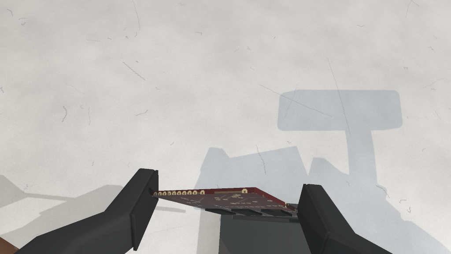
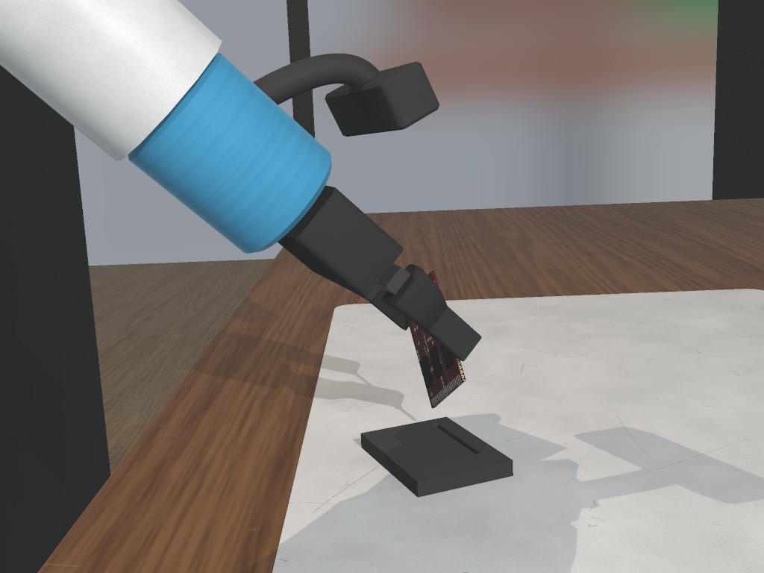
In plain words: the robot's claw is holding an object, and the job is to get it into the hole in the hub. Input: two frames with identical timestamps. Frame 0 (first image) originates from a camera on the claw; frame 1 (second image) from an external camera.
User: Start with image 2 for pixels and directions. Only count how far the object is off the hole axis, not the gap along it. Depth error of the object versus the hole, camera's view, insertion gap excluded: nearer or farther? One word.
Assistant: farther
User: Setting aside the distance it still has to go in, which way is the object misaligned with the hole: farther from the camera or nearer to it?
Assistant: Farther
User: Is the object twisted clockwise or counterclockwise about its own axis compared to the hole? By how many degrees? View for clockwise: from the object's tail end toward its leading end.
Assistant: 1 degree clockwise
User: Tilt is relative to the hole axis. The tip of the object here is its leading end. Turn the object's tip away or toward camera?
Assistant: away
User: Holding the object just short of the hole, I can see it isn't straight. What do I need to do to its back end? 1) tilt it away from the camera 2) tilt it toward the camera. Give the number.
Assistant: 2
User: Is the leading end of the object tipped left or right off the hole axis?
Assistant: right
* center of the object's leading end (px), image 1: (263, 214)
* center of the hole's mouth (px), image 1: (270, 218)
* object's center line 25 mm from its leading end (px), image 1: (240, 206)
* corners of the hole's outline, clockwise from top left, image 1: (233, 214), (307, 219), (307, 223), (232, 218)
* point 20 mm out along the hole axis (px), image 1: (279, 215)
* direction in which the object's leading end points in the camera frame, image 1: [0.51, 0.40, 0.77]
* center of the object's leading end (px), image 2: (448, 395)
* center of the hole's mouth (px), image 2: (456, 437)
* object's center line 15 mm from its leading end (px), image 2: (440, 366)
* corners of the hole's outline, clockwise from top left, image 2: (434, 424), (437, 423), (480, 452), (476, 453)
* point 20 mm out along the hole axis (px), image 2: (455, 398)
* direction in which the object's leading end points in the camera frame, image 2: [0.24, 0.90, -0.36]
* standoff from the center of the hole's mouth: 19.1 mm
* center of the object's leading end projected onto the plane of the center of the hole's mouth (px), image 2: (449, 432)
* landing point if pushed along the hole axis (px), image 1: (256, 217)
